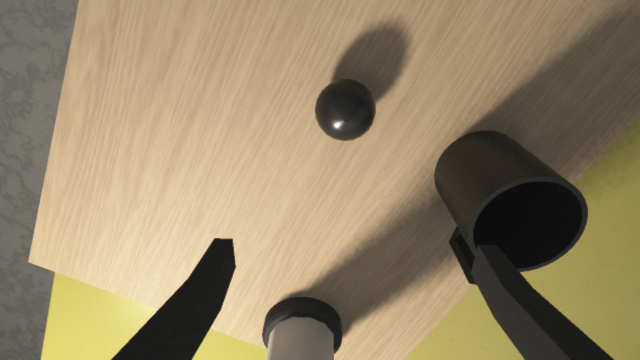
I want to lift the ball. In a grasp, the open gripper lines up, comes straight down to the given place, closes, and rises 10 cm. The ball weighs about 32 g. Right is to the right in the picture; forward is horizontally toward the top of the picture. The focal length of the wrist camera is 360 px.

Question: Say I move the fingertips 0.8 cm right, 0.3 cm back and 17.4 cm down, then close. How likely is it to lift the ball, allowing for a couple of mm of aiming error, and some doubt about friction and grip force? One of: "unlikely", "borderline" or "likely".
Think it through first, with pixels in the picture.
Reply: Open fingertips: [298, 112] and [401, 115]
Their height above the table: 2.9 cm
Way in: clear.
The fingers overlap it by 1.8 cm from their tips.
Width at the pads: 4.5 cm
Once gripped, the pads press on it about 10° from head-on.
Weight: about 32 g
Center of mass: [345, 110], 0.1 cm horizontally from the middle of where it's gripped
The pads can hold that.
Answer: likely
